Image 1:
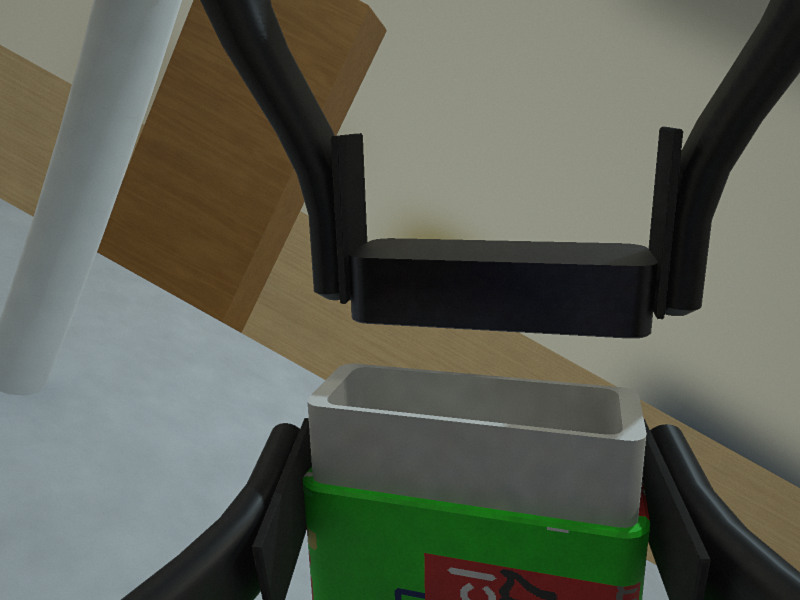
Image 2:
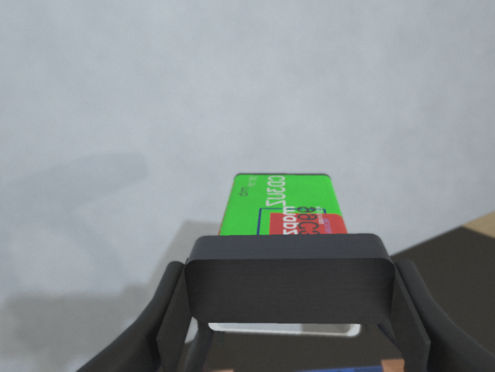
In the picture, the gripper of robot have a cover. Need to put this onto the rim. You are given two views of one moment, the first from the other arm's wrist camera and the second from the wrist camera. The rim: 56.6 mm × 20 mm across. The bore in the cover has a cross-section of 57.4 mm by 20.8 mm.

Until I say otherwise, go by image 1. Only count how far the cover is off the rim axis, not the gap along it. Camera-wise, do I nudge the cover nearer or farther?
nearer
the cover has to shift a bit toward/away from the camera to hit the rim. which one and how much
toward, 25.7 mm
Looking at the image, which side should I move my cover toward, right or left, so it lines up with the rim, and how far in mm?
Left, 4.5 mm
